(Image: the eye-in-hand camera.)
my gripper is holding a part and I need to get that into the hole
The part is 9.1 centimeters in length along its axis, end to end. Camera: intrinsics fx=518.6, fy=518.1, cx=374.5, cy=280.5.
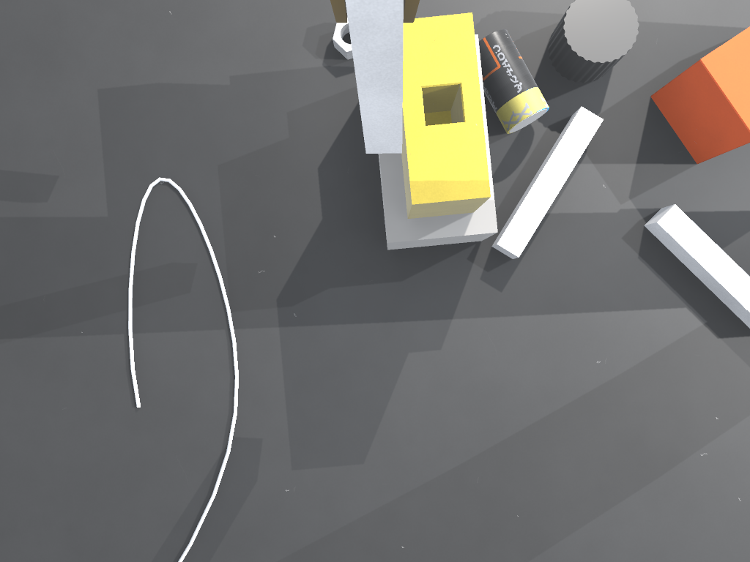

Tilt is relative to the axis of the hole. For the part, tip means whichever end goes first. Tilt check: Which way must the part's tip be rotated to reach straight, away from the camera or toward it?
The tip must be rotated 12° away from the camera.

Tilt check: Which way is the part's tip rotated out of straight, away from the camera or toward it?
The tip is rotated 12° toward the camera.

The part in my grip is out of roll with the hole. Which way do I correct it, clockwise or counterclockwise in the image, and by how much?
Counterclockwise, by 5°.

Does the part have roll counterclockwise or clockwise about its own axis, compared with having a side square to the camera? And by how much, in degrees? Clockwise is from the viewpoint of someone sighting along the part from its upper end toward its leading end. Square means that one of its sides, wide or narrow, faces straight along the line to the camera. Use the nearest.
3 degrees clockwise

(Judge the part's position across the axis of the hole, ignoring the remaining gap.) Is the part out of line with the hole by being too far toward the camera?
Yes

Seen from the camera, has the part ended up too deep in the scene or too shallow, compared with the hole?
Too shallow

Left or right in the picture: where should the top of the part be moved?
Right

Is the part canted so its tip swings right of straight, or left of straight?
Right
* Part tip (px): (384, 137)
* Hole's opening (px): (442, 104)
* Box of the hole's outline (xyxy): [421, 83, 464, 125]
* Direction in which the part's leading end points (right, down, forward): [0.05, 0.23, 0.97]
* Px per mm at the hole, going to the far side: 2.3
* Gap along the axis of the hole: 12 mm
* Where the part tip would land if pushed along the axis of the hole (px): (384, 145)
